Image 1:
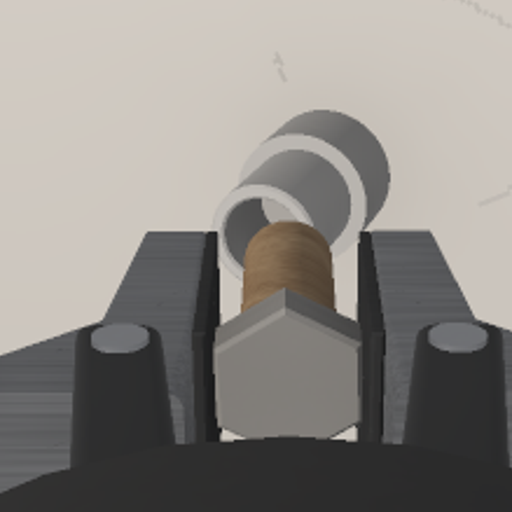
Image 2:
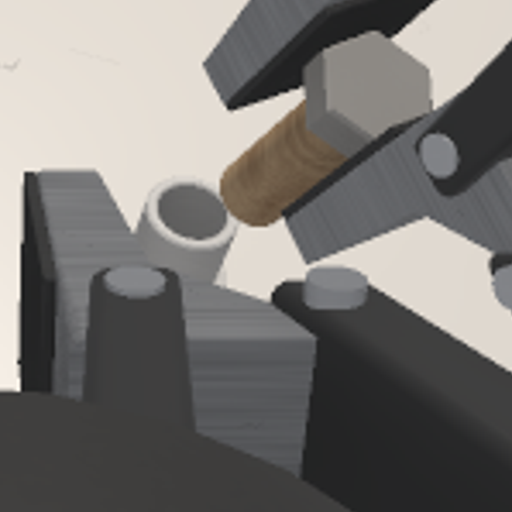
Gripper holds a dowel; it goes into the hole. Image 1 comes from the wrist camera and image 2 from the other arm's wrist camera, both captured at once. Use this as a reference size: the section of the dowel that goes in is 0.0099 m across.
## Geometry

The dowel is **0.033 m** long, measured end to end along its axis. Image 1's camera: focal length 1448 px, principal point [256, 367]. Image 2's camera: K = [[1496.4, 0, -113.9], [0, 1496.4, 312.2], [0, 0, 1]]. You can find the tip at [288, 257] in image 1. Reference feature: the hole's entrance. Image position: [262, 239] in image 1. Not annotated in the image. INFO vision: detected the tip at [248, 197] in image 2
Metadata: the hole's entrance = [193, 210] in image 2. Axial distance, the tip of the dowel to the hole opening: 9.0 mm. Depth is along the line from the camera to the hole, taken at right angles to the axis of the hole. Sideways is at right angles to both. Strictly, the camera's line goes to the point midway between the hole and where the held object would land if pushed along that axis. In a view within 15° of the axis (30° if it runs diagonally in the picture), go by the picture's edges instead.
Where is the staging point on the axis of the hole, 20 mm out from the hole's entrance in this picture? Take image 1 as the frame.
[199, 303]
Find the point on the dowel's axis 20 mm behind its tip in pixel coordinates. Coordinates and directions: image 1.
[288, 329]
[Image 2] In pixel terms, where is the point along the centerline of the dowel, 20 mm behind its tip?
[322, 135]
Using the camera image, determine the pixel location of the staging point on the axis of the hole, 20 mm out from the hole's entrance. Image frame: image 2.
[230, 114]
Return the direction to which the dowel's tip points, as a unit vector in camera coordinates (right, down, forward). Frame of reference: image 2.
[-0.24, 0.31, 0.92]
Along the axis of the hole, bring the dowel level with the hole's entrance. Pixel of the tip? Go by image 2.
[230, 238]
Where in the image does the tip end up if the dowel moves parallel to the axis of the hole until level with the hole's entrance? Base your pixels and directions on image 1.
[313, 229]
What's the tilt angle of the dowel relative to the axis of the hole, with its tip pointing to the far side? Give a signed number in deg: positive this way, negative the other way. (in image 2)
12
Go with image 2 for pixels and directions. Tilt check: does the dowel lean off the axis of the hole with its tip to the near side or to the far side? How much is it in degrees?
12 degrees to the far side
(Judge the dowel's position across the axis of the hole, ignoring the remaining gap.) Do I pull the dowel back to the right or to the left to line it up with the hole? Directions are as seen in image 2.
left
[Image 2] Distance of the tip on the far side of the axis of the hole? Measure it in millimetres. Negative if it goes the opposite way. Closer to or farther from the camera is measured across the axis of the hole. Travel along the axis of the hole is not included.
-2.5
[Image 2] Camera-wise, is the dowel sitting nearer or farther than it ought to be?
nearer
